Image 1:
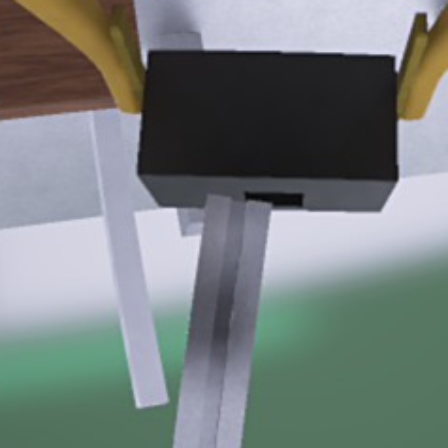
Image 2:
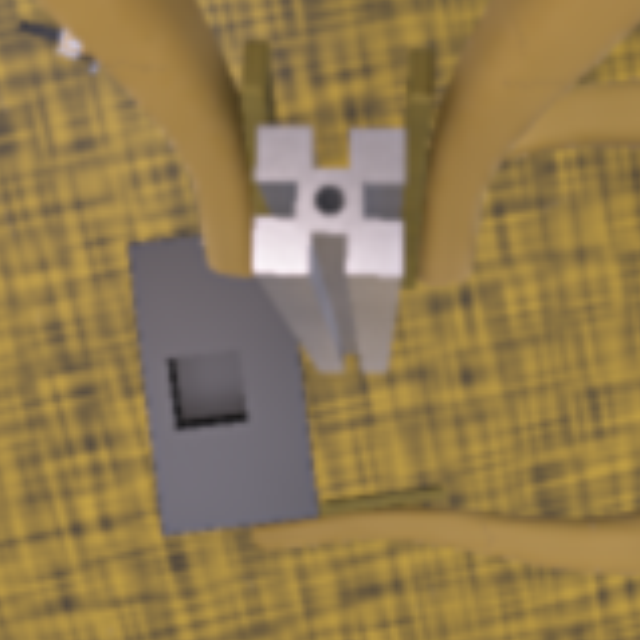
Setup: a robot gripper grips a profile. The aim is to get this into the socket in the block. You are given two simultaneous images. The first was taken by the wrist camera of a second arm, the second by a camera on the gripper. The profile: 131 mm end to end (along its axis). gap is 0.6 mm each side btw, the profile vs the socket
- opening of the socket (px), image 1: (274, 199)
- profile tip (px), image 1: (237, 203)
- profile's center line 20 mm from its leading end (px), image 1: (220, 327)
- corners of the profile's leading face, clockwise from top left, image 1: (207, 193), (272, 203), (265, 212), (206, 203)
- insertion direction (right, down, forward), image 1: [0.02, -0.97, 0.24]
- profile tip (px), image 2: (354, 339)
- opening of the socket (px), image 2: (207, 390)
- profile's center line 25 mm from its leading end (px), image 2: (351, 325)
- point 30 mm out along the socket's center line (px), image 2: (200, 402)
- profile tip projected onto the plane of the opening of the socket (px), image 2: (351, 338)
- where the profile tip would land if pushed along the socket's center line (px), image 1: (239, 165)
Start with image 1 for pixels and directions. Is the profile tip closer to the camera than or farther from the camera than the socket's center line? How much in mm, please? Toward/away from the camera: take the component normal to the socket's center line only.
22.7 mm closer
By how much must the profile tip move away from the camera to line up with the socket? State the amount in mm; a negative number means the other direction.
22.7
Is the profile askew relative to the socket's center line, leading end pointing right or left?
right
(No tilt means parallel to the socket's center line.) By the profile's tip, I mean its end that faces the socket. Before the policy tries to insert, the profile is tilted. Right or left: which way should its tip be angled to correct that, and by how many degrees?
Left, 5.8 degrees
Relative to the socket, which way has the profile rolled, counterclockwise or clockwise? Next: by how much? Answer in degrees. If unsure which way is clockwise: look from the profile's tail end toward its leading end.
7.9° clockwise
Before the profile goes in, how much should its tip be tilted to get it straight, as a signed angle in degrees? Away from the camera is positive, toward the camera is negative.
+3.9°
